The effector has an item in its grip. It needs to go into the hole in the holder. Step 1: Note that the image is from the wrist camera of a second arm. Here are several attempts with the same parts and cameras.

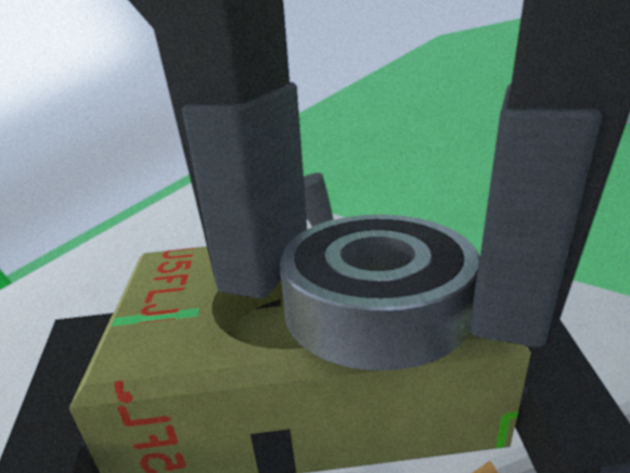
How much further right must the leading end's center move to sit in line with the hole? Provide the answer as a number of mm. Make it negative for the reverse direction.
-13.3
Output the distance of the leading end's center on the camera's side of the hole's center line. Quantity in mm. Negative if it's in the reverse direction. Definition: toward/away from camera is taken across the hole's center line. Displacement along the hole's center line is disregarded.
8.0
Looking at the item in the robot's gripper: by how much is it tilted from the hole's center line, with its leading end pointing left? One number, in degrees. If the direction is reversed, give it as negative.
0.9
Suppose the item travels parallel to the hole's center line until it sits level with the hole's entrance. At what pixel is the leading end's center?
[376, 316]

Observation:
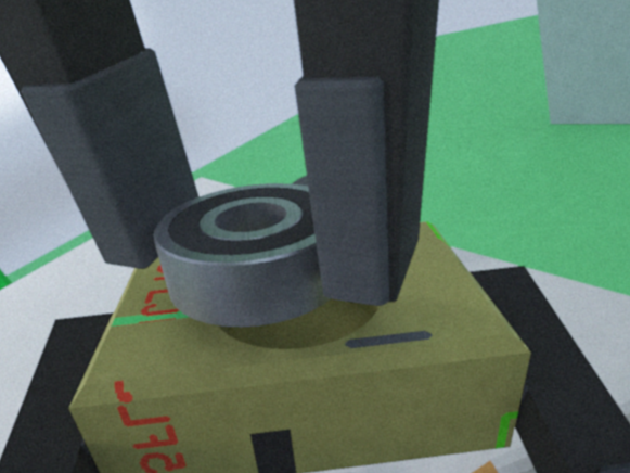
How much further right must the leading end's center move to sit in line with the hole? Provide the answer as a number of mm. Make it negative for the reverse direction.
5.7
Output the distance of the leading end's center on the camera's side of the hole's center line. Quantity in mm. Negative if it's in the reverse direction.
2.7
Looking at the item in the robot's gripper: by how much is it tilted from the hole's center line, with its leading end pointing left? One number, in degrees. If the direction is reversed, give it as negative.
0.0
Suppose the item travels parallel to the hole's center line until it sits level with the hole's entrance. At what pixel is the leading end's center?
[264, 307]

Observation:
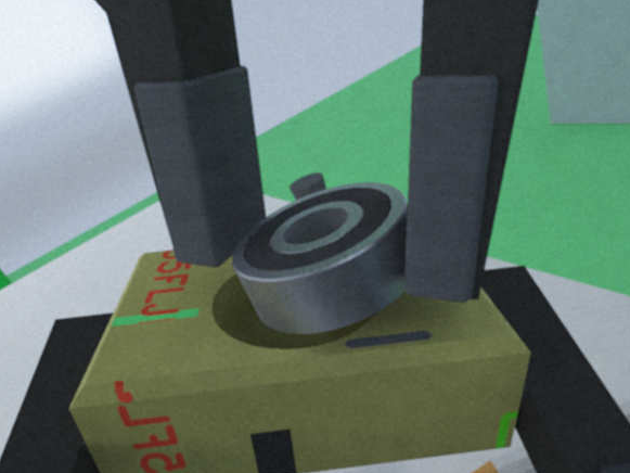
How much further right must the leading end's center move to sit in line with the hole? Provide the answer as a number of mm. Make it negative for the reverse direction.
-7.0
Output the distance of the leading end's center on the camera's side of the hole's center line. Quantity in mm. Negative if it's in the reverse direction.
1.6
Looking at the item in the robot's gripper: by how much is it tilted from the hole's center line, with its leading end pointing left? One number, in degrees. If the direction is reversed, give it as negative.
-15.9
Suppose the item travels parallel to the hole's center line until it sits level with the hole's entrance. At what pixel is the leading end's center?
[336, 296]

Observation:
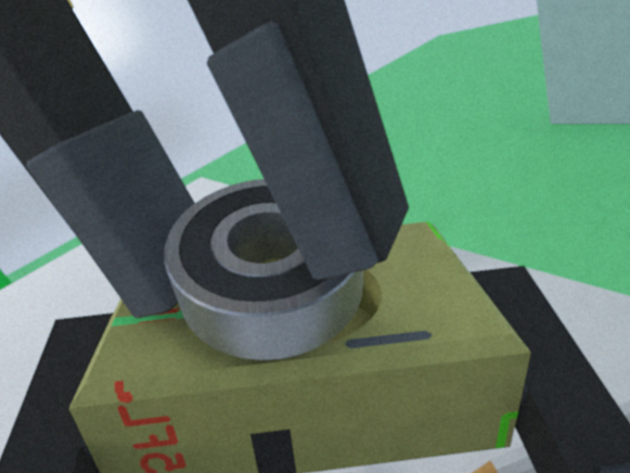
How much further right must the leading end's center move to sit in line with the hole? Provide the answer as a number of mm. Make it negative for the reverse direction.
3.9
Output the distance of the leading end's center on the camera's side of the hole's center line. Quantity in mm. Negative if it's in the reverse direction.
5.0
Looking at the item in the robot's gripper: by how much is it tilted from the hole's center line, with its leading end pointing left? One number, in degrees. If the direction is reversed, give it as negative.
0.3
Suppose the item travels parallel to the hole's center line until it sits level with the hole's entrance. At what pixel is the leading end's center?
[276, 313]

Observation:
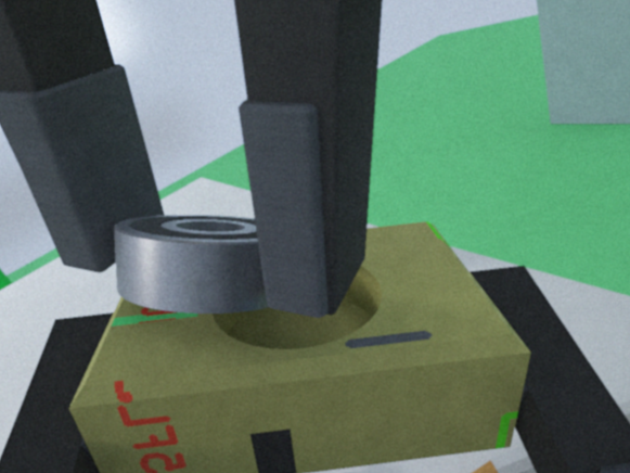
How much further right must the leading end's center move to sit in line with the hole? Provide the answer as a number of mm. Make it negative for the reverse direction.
14.3
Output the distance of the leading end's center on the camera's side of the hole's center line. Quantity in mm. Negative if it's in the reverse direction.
0.2
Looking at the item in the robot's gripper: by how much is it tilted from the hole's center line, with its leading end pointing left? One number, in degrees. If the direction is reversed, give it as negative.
10.8
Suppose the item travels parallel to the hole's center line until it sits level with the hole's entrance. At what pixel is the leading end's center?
[215, 309]

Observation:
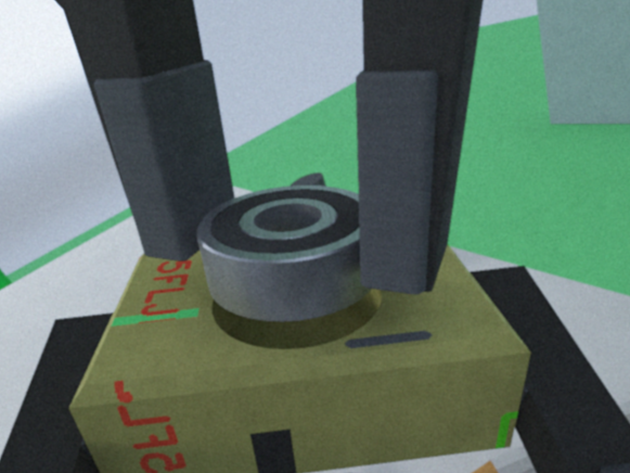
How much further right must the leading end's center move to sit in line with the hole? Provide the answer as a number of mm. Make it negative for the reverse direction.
0.0
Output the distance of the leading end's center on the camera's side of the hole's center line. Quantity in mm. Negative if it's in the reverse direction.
0.0
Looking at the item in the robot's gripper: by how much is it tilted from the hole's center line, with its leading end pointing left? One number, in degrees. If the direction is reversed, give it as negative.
0.0
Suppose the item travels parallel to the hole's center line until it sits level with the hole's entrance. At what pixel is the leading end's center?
[296, 294]

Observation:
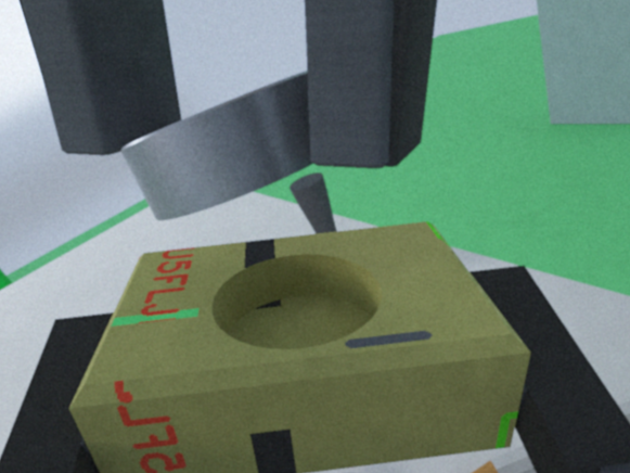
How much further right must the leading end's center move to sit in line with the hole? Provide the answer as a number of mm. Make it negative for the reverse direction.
4.8
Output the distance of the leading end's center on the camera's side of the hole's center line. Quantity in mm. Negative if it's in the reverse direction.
3.5
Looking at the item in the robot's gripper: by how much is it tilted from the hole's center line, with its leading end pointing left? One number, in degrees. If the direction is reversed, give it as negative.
-15.2
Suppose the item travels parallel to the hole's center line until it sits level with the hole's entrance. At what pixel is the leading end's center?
[270, 309]
